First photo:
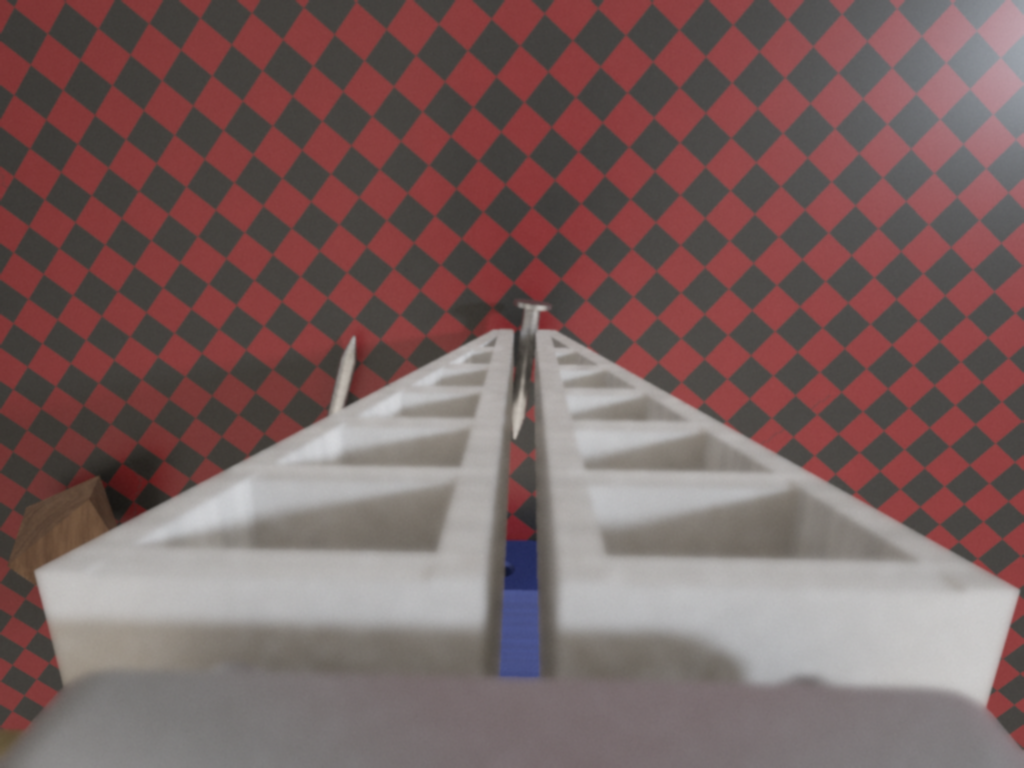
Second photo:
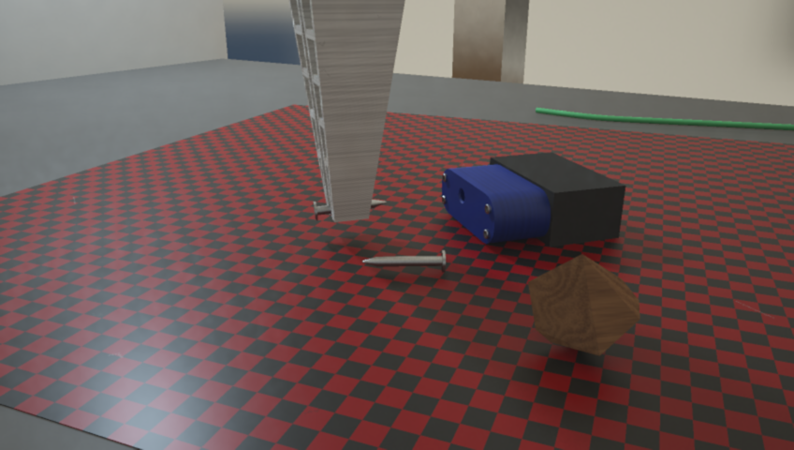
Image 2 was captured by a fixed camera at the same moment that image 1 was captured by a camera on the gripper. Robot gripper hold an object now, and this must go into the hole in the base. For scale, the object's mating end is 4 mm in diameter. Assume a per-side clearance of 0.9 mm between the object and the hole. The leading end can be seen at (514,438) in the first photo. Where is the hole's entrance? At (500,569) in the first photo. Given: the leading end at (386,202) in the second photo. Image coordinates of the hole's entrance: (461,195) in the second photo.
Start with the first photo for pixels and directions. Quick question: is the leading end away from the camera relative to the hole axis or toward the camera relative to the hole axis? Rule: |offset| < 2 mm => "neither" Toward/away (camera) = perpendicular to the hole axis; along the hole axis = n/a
neither
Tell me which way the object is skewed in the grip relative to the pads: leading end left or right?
left
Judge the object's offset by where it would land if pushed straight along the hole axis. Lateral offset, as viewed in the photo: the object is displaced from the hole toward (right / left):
Right
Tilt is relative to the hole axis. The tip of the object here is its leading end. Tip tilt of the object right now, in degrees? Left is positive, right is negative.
+7°
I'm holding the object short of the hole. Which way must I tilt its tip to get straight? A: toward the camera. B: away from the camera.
B
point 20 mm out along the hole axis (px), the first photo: (501,499)
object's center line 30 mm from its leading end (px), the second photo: (320,210)
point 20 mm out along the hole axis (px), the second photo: (421,199)
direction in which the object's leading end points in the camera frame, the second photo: [0.98, -0.13, 0.16]
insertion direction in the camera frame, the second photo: [0.95, -0.11, 0.30]
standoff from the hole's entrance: 36.0 mm
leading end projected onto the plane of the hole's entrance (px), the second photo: (458,194)
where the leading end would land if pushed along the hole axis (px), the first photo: (513,568)
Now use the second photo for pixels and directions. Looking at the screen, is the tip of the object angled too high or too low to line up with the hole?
Too high
